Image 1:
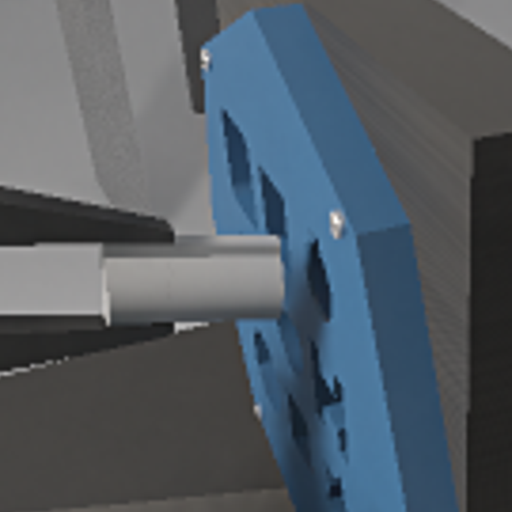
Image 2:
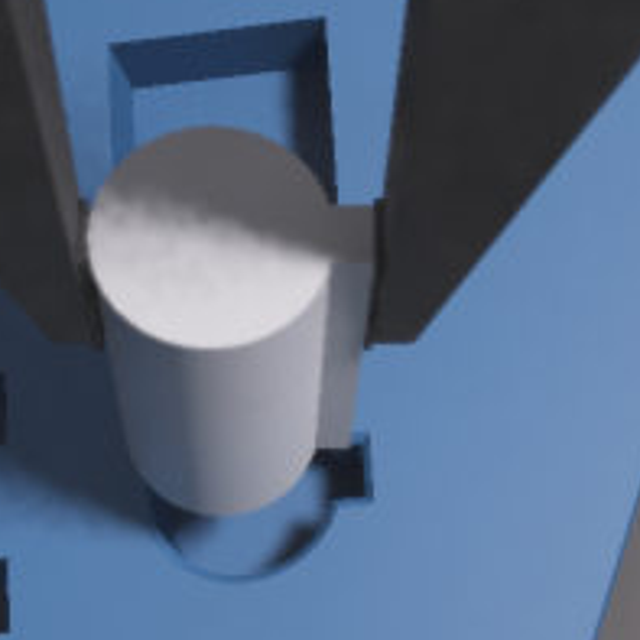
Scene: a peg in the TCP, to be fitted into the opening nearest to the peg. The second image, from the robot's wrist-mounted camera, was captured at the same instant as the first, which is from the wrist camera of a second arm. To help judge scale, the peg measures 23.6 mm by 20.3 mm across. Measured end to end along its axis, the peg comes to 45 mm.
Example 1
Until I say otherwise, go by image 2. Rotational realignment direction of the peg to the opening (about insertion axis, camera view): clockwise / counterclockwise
counterclockwise

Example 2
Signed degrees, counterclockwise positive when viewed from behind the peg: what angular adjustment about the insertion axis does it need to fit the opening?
+3

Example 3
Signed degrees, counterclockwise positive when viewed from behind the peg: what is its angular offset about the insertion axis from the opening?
-3

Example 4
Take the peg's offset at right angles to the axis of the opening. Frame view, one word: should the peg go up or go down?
down

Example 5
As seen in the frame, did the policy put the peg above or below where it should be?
Above

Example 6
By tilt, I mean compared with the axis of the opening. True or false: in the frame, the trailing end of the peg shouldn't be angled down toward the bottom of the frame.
False

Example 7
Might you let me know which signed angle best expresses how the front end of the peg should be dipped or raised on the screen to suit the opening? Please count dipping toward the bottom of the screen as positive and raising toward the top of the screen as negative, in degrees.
-5°

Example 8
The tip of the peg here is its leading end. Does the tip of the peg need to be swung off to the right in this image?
Yes.

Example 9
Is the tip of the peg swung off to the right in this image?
No.

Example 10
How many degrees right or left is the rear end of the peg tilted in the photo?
10° right.
